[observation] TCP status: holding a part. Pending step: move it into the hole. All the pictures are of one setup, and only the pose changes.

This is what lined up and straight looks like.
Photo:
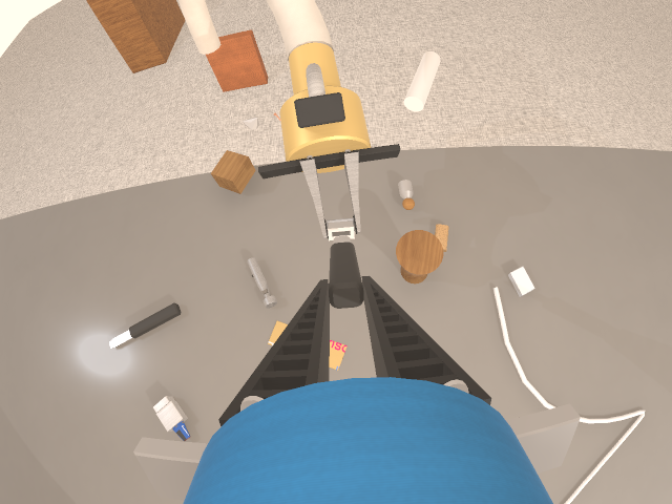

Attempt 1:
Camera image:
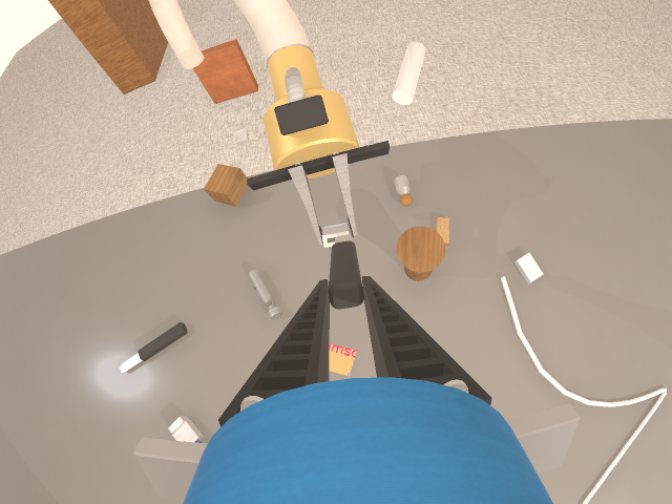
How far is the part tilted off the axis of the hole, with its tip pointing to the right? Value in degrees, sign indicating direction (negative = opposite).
1
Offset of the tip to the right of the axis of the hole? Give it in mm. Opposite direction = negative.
5.3
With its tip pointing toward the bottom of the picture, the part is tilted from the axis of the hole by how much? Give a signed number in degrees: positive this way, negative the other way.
0
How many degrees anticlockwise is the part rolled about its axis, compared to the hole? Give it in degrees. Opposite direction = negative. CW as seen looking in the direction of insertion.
-1
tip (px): (343, 235)
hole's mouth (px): (336, 239)

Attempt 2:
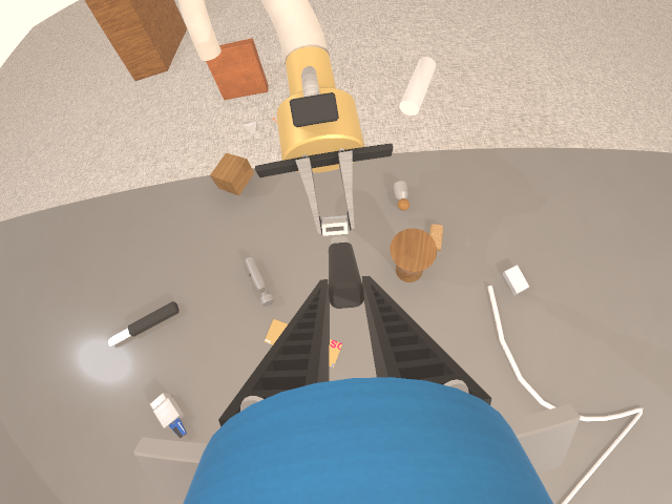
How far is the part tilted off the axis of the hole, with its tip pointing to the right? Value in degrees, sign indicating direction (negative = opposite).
-1
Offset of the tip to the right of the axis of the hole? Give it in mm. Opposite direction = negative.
3.1
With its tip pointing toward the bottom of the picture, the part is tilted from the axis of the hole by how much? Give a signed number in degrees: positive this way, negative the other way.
-1
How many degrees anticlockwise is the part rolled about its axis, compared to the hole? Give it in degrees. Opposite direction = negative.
0
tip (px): (338, 237)
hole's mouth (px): (334, 229)

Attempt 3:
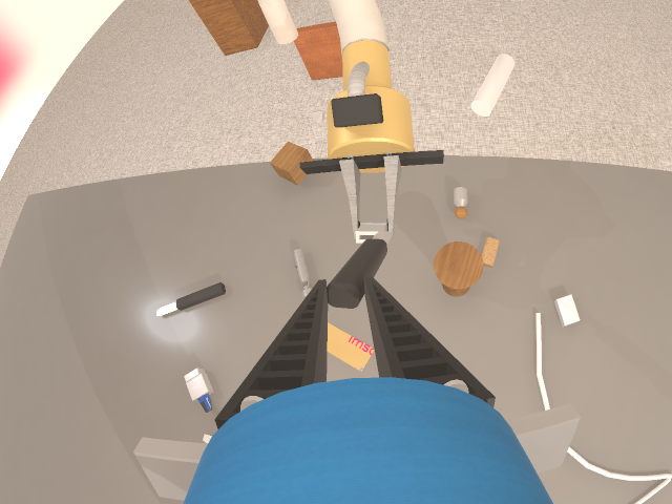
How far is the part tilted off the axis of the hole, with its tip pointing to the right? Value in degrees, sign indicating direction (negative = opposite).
3
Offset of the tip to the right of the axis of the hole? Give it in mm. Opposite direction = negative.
14.4
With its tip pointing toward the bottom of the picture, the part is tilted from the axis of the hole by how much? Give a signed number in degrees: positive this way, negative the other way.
-2
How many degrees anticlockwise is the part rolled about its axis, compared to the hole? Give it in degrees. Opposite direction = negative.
1
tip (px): (386, 231)
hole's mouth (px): (368, 237)

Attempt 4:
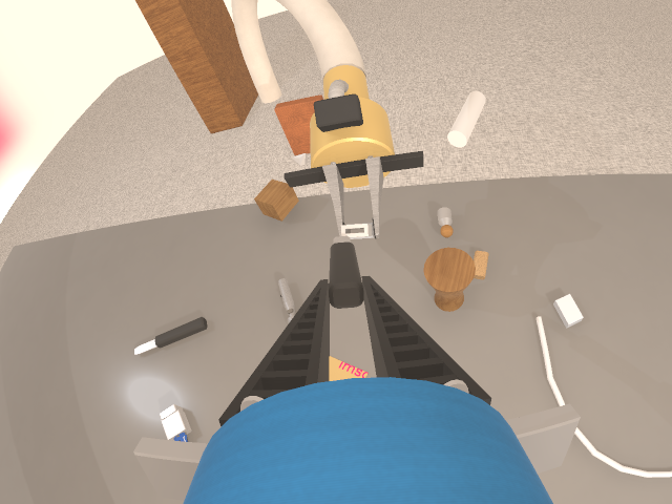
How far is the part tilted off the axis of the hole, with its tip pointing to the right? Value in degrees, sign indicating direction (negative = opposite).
-12
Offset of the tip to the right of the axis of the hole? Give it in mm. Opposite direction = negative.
-10.0
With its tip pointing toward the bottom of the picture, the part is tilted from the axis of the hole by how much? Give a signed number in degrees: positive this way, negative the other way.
-13
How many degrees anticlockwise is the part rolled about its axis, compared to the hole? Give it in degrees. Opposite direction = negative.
0
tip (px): (341, 236)
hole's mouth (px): (354, 230)
